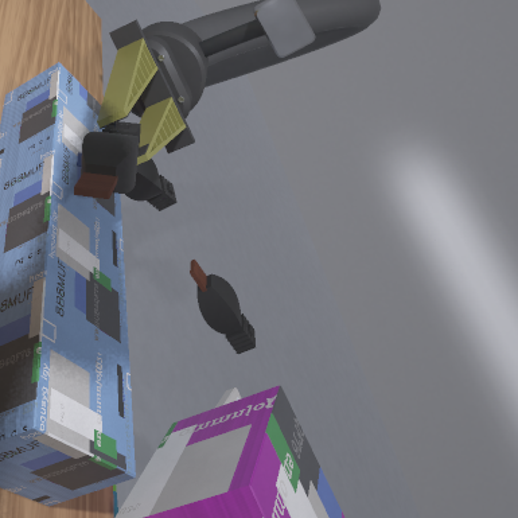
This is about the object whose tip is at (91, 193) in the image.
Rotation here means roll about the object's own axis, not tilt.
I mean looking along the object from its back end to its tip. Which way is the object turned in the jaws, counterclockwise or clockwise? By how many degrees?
counterclockwise, 30.1 degrees

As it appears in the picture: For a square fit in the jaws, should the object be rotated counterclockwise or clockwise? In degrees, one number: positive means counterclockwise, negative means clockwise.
30.1

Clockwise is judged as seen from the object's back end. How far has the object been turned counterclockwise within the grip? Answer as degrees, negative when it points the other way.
30.1

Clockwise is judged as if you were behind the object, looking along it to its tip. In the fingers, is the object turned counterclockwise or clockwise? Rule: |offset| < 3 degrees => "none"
counterclockwise
